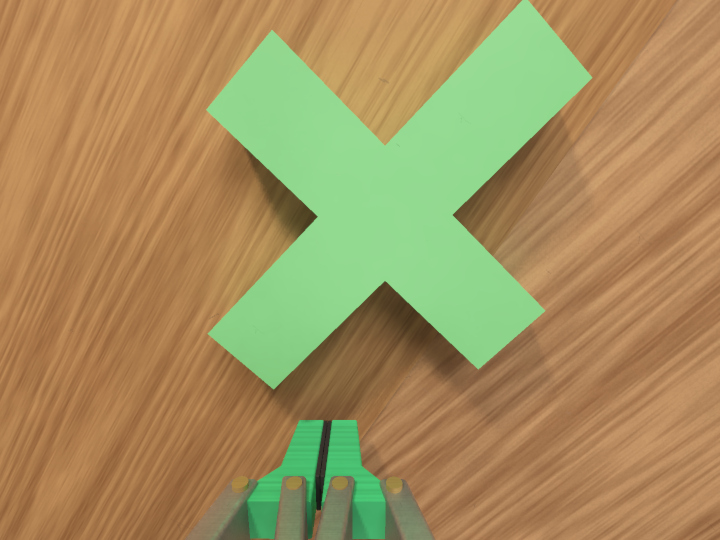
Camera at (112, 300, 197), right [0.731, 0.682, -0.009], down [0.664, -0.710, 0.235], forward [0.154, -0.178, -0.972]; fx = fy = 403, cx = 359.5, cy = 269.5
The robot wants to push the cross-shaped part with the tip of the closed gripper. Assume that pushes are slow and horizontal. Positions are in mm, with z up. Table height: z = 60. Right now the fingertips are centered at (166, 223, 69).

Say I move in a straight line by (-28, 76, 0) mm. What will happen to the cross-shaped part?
It slides, and turns counterclockwise by about 15° (seen from above).
